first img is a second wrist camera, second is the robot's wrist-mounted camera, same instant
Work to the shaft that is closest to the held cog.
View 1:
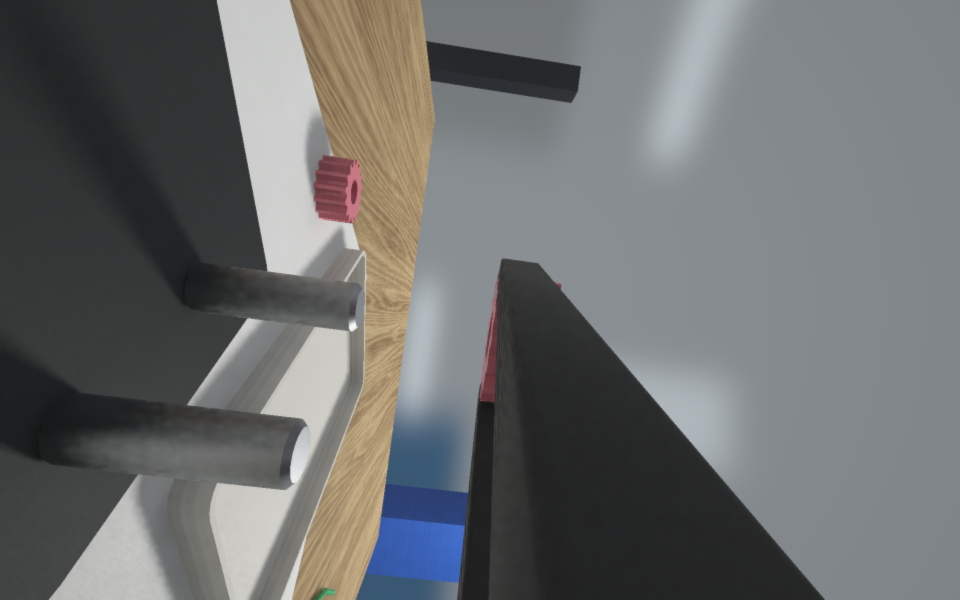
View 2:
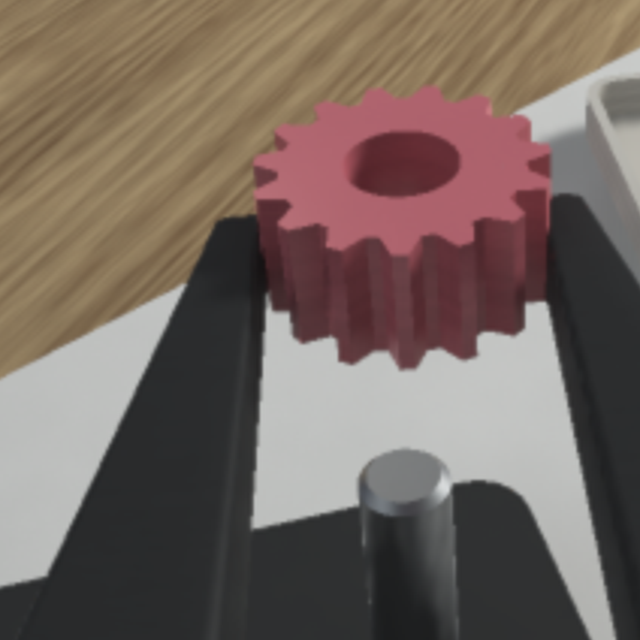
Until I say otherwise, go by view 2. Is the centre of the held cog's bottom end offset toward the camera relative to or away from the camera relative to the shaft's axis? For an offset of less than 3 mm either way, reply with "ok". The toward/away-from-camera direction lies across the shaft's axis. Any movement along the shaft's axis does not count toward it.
ok
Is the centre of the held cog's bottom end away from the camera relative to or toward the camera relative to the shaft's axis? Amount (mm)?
Toward, 1.6 mm
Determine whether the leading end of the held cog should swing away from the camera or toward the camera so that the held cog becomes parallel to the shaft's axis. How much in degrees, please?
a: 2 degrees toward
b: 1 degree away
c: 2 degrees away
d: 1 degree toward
a
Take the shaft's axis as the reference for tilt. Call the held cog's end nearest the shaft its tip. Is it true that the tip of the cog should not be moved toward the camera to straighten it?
No
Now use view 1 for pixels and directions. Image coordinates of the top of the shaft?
(360, 308)
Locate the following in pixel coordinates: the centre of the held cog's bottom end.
(489, 336)
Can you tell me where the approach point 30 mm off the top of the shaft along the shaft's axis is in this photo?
(487, 324)
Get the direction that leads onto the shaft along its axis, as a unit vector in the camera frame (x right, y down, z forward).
[-0.99, -0.13, -0.05]
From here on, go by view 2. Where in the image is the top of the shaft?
(403, 474)
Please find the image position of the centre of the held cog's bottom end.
(408, 274)
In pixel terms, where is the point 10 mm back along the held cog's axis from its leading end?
(403, 197)
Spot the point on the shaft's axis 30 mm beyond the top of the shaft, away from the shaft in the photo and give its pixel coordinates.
(388, 272)
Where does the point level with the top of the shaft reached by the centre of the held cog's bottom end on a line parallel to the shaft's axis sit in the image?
(422, 482)
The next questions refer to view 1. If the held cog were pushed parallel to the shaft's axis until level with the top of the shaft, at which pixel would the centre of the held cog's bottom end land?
(358, 319)
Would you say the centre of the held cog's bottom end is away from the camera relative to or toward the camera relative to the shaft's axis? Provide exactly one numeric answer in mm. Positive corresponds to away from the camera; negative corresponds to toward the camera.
-0.3
